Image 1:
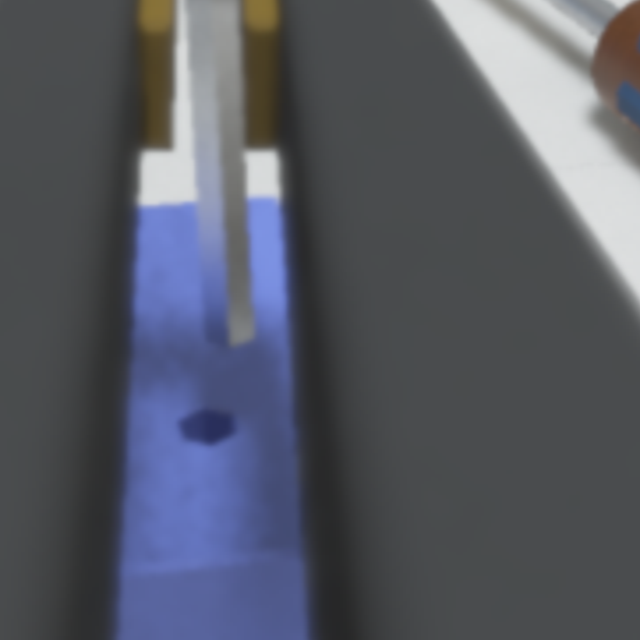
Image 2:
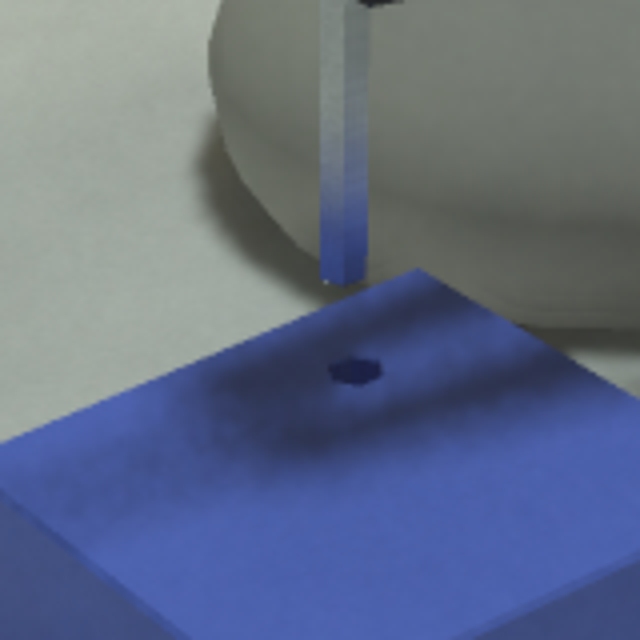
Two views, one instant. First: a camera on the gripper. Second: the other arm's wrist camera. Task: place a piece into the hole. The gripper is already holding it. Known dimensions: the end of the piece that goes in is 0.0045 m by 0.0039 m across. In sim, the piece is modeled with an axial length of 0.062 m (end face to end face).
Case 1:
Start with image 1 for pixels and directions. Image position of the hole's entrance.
(207,424)
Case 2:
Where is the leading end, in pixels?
(229,333)
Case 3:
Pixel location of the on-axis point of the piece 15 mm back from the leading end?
(220,163)
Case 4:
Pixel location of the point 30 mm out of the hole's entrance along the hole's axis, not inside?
(201,87)
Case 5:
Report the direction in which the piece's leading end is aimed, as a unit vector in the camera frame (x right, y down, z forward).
[0.04, 0.93, 0.37]
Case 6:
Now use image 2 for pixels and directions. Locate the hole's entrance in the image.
(356,370)
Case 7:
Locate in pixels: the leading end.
(343,274)
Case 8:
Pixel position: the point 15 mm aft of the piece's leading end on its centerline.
(344,115)
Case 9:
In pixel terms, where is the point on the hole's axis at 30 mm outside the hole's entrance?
(352,46)
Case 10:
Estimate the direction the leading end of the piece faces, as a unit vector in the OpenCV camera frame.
[0.10, 0.74, 0.66]
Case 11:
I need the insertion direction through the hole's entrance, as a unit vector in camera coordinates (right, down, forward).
[0.11, 0.76, 0.64]
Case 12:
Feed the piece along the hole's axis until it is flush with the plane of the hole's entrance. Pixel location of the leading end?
(344,360)
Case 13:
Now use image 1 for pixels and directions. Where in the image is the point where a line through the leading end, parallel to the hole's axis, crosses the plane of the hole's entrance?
(230,423)
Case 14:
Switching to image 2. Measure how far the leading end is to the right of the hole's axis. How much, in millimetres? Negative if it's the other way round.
-1.0
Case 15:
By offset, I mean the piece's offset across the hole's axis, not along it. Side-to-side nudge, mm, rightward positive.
1.0 mm
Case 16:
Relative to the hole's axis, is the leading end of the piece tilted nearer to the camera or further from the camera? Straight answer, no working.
further
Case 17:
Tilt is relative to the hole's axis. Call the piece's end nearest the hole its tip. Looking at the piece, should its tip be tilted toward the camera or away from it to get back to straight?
toward
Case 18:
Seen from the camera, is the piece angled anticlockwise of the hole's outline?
No
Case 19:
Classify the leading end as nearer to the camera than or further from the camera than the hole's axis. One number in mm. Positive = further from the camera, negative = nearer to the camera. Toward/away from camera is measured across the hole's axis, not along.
1.6
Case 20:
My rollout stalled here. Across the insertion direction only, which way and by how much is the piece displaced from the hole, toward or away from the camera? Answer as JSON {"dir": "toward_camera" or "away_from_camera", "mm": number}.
{"dir": "away_from_camera", "mm": 1.6}
